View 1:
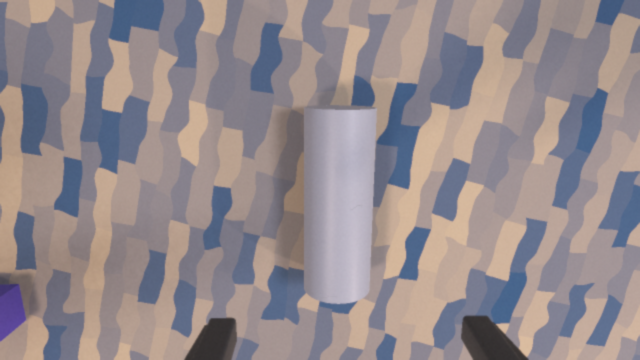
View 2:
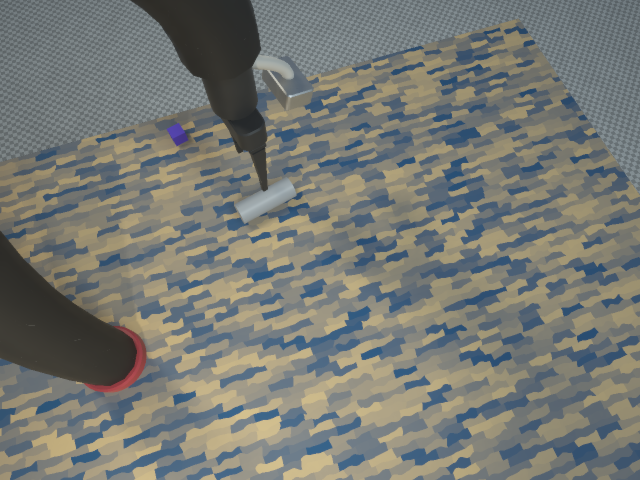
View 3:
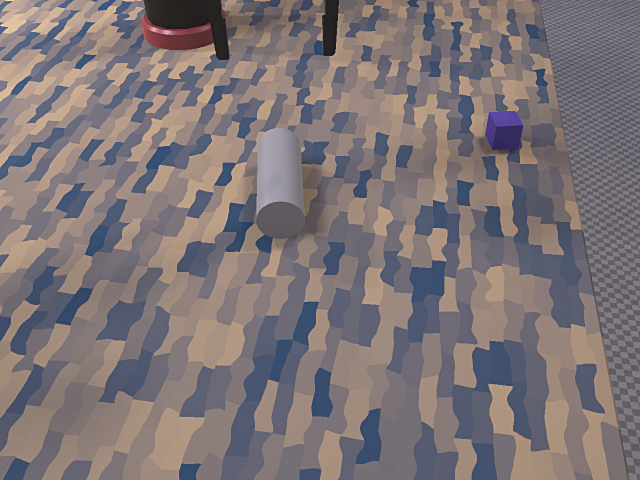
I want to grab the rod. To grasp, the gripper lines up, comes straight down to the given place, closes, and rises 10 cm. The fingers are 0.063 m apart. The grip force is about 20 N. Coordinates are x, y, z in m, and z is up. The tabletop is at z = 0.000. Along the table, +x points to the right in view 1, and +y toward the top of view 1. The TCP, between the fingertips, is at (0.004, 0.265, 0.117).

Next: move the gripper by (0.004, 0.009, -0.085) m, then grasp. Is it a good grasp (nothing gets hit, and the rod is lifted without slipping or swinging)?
No

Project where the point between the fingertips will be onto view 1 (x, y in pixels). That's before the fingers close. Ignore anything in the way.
(342, 209)

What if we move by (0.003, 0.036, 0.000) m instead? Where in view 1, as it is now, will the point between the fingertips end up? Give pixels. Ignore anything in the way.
(364, 204)

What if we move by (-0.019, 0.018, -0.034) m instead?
(286, 226)

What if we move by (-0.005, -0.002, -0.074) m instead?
(325, 240)

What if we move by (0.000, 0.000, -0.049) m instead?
(339, 257)

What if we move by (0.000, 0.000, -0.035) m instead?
(341, 273)

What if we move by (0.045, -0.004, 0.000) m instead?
(505, 338)
